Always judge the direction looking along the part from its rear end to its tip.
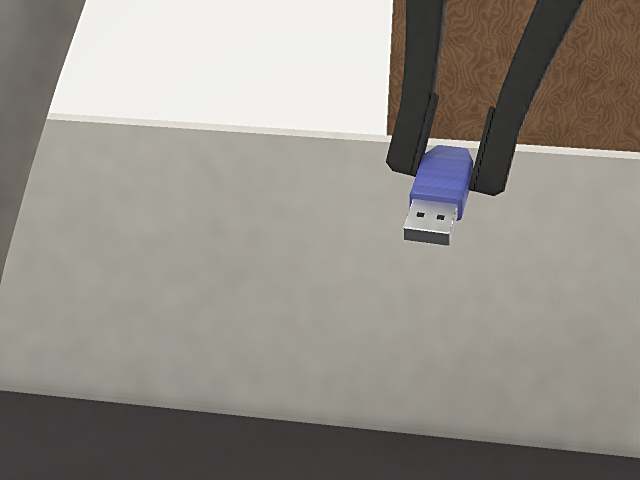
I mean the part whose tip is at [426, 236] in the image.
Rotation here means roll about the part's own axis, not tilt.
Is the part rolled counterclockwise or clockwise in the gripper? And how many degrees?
Clockwise, 7 degrees
